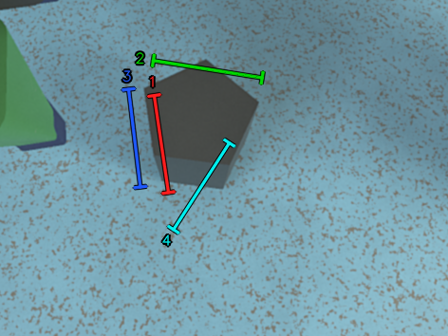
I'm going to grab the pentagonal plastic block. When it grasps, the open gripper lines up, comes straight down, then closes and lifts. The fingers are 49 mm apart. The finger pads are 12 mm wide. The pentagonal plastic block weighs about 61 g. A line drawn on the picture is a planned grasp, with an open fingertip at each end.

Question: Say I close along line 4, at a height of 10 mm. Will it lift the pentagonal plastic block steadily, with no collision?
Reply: No.
